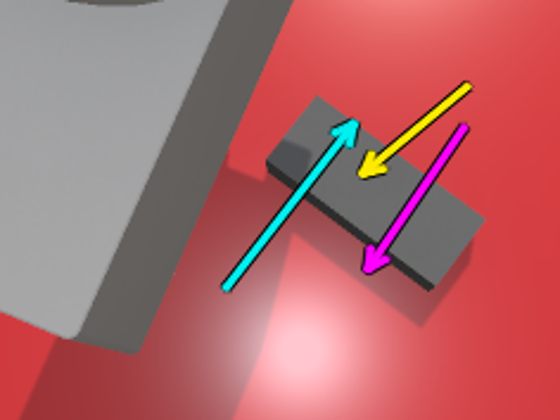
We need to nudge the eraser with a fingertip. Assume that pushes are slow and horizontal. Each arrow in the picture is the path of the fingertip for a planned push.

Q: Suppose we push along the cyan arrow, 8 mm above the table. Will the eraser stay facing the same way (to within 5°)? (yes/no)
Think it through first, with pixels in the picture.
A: The push goes from (226, 287) to (353, 123).
In the picture, it goes mostly up.
The center of mass is at (373, 194).
The push's line passes left of the center of mass.
Pushing up, left of the center of mass, turns it clockwise.
Answer: no
